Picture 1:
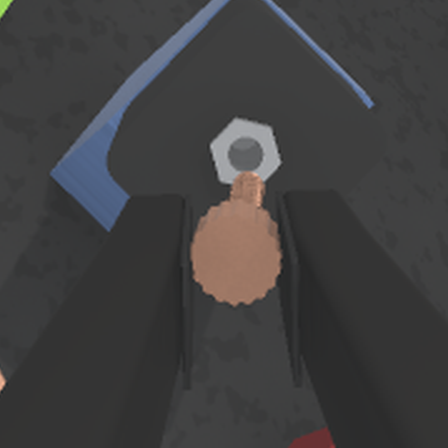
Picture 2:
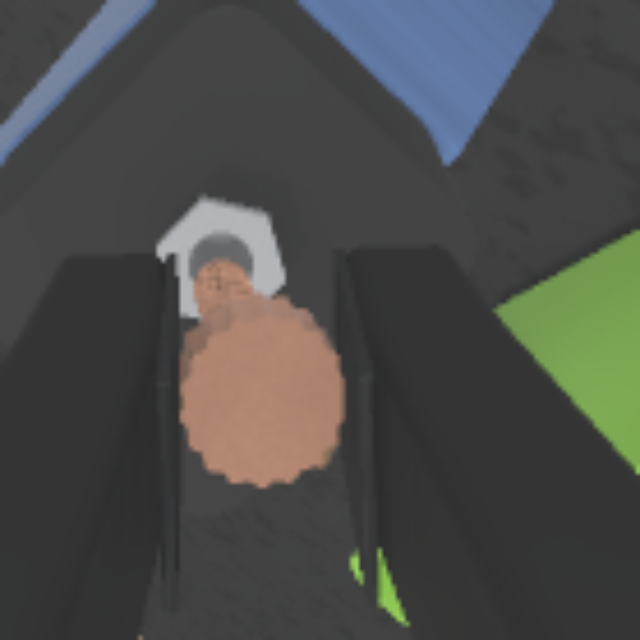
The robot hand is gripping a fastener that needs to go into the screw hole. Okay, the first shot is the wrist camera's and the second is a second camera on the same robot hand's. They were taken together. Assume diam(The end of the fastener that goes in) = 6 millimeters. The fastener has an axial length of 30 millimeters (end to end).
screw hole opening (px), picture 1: [245, 154]
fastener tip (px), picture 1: [248, 186]
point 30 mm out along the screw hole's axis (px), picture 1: [252, 205]
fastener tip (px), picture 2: [221, 287]
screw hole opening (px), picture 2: [220, 265]
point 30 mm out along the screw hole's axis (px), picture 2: [223, 388]
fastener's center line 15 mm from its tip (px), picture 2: [240, 339]
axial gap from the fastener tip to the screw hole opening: 12 mm
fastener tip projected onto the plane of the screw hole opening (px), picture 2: [220, 243]
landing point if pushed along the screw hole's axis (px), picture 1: [245, 166]

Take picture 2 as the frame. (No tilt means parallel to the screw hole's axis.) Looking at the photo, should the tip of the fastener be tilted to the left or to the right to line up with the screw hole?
To the right.

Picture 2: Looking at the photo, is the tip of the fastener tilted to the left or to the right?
To the left.

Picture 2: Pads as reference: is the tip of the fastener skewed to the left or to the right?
left

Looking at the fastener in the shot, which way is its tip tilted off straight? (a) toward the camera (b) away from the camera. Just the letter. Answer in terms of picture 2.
b

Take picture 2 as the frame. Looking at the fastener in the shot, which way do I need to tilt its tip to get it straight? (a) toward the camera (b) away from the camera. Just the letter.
a

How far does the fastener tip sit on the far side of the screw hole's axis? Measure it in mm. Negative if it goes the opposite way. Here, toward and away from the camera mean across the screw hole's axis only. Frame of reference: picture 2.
-2

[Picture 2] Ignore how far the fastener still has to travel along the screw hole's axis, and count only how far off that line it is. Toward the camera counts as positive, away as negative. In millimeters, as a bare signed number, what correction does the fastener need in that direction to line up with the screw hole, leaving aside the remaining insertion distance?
-2

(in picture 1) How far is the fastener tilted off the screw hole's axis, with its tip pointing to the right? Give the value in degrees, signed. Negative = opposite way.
7.0

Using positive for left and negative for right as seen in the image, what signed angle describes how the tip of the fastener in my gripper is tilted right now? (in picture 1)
-7.0°
